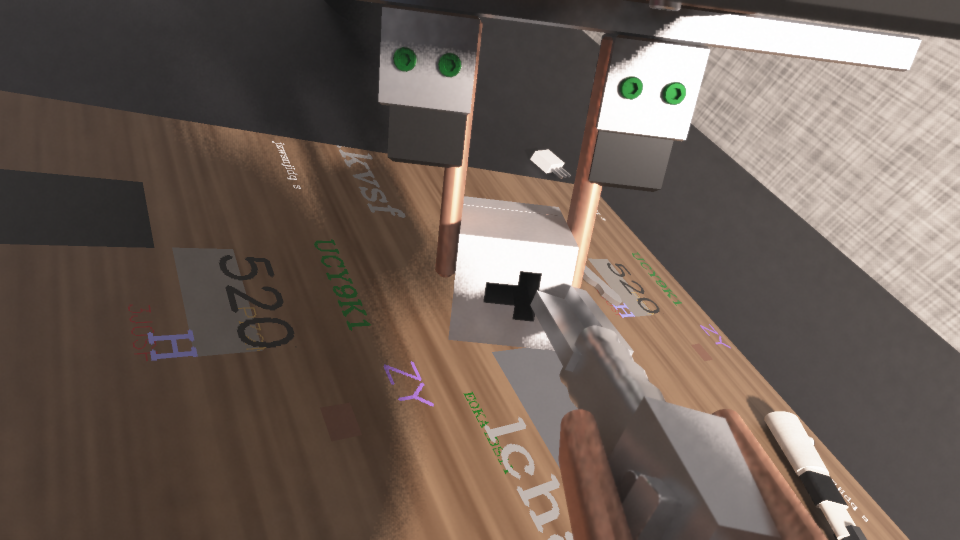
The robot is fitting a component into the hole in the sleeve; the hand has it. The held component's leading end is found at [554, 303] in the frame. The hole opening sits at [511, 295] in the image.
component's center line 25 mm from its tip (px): [599, 375]
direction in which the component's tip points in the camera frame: [-0.16, -0.37, 0.92]
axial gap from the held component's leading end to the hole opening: 2.3 mm
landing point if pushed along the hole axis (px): [552, 298]
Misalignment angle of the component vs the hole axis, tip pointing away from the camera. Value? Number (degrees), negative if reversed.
-3
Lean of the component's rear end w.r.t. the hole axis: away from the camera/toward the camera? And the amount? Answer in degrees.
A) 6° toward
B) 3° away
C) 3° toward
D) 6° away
B
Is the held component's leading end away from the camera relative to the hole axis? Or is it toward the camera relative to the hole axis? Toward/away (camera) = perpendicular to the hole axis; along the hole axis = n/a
away
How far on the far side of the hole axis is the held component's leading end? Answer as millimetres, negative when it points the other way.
2.6
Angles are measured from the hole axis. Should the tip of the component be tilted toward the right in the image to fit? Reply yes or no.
yes
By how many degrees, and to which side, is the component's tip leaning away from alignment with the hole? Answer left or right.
9 degrees, left
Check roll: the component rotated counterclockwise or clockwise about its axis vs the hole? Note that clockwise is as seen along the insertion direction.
clockwise
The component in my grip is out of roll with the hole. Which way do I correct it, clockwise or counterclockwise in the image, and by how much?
Counterclockwise, by 16°.
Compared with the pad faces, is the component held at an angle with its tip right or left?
left
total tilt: 9°
